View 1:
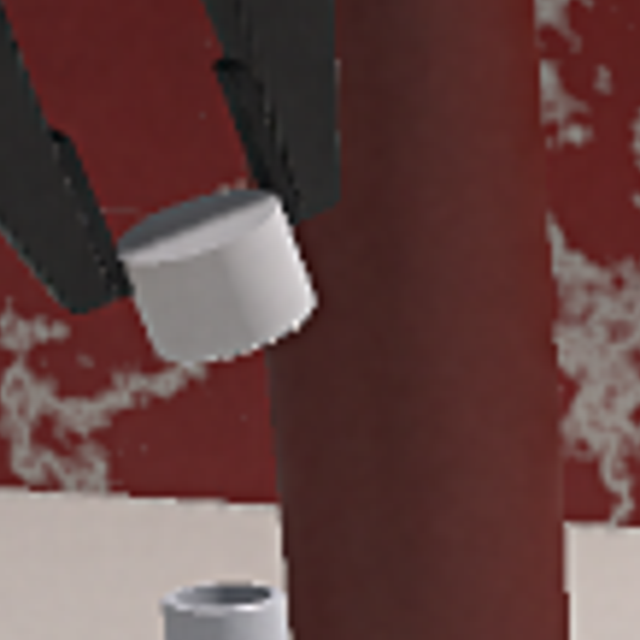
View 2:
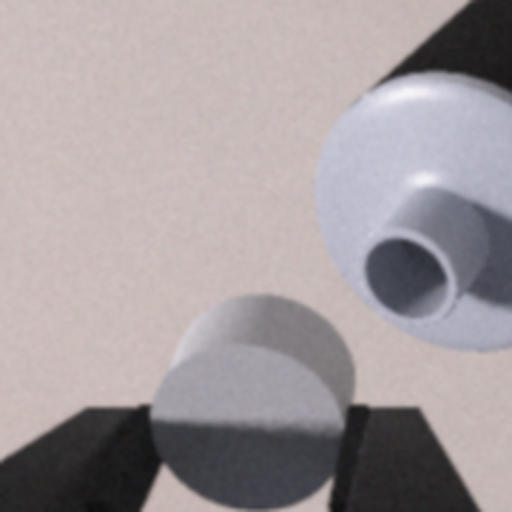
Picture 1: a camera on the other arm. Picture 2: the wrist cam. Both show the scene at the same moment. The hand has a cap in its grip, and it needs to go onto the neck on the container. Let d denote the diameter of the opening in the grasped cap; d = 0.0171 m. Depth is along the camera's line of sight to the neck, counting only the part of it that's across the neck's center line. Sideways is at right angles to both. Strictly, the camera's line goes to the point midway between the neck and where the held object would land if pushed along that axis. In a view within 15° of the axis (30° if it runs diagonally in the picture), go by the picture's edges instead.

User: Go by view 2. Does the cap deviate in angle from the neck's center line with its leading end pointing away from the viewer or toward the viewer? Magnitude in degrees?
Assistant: 18° away
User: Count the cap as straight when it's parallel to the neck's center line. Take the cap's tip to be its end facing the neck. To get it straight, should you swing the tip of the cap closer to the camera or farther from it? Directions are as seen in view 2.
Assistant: closer
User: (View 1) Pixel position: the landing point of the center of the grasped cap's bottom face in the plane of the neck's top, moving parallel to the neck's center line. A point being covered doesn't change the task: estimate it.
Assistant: x=257, y=602
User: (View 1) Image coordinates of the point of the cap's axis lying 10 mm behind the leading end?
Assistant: x=205, y=248
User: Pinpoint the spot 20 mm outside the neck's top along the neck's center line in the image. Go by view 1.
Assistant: x=210, y=439
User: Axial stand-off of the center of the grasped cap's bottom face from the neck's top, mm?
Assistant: 35 mm
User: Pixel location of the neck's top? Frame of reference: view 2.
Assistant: x=406, y=279
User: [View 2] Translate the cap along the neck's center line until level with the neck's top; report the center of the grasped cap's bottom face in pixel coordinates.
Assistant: x=387, y=237
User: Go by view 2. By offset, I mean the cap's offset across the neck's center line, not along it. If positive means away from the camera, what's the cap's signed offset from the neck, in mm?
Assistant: -3 mm
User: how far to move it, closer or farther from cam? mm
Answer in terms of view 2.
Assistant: farther, 3 mm
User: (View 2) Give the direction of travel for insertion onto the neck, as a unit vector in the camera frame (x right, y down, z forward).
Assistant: [0.33, -0.59, 0.73]
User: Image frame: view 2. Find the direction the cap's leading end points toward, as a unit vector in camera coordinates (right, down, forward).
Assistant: [0.00, -0.52, 0.86]
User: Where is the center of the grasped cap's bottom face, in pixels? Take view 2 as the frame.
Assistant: x=267, y=374
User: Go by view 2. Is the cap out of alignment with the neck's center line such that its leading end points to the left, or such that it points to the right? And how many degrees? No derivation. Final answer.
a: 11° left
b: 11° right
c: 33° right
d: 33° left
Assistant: a
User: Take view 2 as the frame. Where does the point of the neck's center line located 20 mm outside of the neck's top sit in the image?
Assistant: x=345, y=354
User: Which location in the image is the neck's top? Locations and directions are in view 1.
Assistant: x=223, y=595
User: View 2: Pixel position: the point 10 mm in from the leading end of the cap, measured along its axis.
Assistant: x=252, y=417
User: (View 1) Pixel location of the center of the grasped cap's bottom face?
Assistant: x=235, y=325
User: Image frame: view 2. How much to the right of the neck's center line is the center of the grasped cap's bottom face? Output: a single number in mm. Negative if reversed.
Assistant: -6
